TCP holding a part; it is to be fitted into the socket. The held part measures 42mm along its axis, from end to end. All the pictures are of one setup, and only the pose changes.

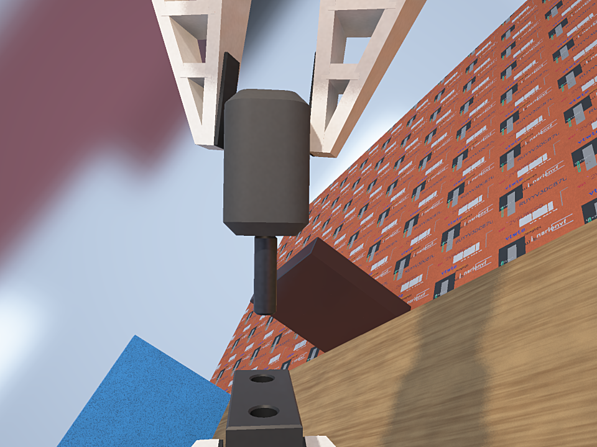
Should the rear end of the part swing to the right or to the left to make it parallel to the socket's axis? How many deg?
0°
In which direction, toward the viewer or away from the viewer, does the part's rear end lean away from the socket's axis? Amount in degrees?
0°
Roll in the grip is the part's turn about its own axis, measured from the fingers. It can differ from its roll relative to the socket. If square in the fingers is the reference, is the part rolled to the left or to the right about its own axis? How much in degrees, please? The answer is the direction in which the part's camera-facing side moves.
right, 23°
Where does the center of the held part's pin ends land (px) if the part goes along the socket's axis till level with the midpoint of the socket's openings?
(262, 392)
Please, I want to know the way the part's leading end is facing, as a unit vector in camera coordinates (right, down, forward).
[-0.01, 1.00, 0.00]

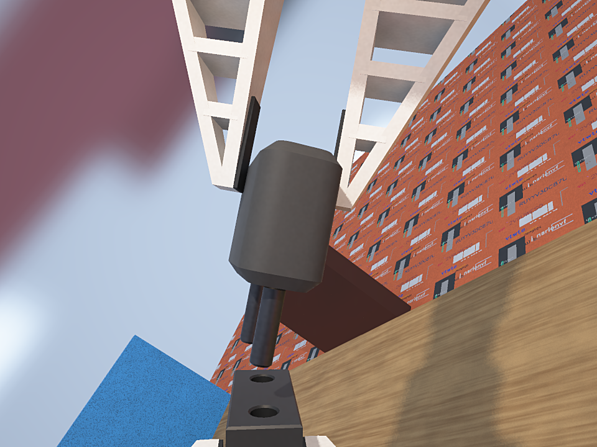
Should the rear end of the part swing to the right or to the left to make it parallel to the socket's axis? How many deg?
left, 10°
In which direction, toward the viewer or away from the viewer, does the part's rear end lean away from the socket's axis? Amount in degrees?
away, 3°
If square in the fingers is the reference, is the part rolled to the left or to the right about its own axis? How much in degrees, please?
right, 19°
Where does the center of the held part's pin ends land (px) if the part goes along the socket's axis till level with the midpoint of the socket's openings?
(253, 395)
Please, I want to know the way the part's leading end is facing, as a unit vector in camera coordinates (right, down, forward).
[-0.19, 0.98, -0.07]

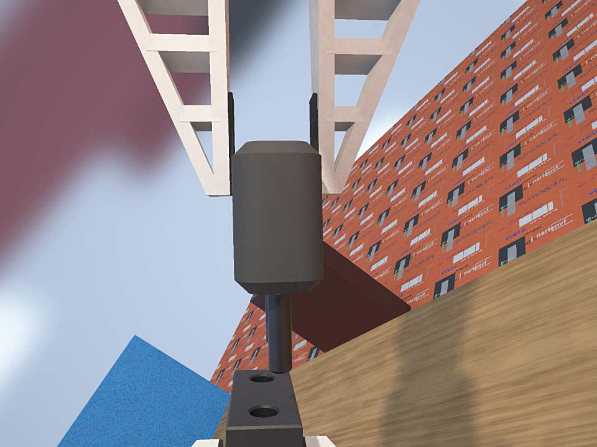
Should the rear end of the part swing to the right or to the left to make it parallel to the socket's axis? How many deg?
right, 2°
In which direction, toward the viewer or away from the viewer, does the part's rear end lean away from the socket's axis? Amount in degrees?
toward, 1°
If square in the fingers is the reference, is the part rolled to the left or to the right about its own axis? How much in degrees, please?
0°
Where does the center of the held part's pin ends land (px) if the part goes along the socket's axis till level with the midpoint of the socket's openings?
(277, 398)
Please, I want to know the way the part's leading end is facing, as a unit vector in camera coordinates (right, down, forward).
[0.02, 1.00, 0.02]

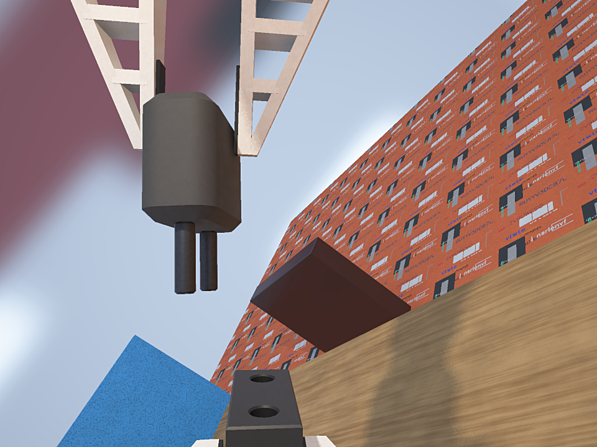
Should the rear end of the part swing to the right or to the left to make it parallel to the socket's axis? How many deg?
right, 1°
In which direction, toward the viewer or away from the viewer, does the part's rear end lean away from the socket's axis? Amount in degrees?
away, 6°
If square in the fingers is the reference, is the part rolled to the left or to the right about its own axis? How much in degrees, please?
left, 9°
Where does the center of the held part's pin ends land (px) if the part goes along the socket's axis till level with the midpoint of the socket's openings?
(197, 380)
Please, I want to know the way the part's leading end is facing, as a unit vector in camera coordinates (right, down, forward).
[0.03, 0.99, -0.11]
